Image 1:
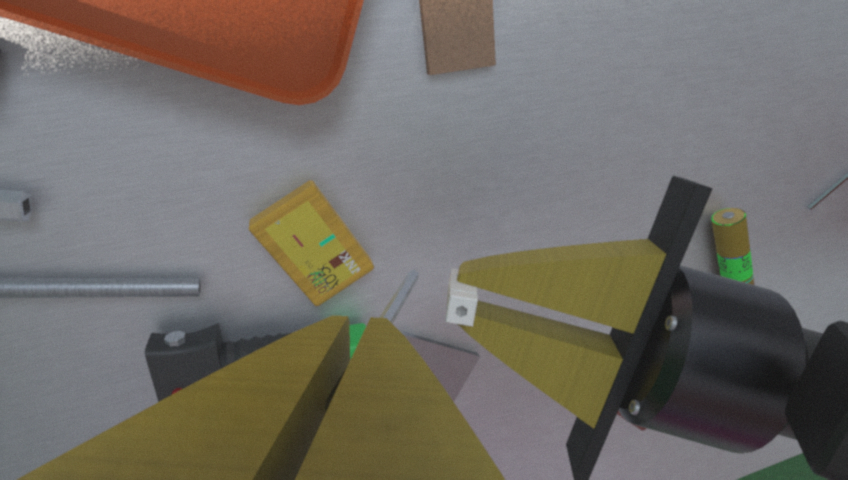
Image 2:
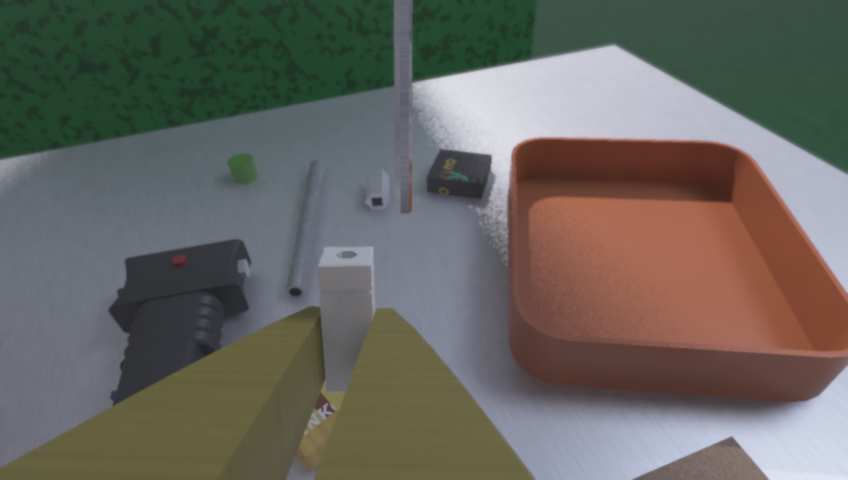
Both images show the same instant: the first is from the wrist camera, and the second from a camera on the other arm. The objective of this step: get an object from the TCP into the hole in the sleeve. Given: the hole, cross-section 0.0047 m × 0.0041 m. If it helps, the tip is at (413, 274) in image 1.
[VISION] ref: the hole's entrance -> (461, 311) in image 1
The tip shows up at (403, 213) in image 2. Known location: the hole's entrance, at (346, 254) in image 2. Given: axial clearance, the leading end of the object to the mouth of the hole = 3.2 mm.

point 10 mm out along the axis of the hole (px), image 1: (461, 323)
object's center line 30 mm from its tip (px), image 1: (393, 307)
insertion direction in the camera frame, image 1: [0.05, -0.28, 0.96]
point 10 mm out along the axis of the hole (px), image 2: (344, 208)
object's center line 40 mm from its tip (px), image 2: (403, 32)
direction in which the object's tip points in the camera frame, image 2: [-0.01, 0.96, 0.27]
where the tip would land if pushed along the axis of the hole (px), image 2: (403, 225)
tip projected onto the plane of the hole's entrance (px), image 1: (414, 271)
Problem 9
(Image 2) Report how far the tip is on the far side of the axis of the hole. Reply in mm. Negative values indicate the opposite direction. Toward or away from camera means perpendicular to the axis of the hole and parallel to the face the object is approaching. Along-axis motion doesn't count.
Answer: 17.9
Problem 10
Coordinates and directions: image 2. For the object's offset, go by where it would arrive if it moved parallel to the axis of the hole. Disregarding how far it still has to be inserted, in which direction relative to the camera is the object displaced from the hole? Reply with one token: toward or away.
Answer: away
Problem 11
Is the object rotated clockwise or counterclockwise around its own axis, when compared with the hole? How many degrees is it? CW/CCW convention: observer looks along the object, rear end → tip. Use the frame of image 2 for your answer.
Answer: counterclockwise, 6.8°
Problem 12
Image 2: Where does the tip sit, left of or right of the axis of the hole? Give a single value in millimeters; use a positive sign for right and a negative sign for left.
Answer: 12.8
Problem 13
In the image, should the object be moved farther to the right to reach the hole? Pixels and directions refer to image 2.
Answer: No
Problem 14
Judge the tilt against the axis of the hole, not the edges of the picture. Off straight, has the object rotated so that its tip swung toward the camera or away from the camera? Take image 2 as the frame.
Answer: Toward the camera
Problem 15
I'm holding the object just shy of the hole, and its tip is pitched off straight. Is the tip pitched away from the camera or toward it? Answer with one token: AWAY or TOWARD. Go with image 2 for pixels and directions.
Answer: TOWARD
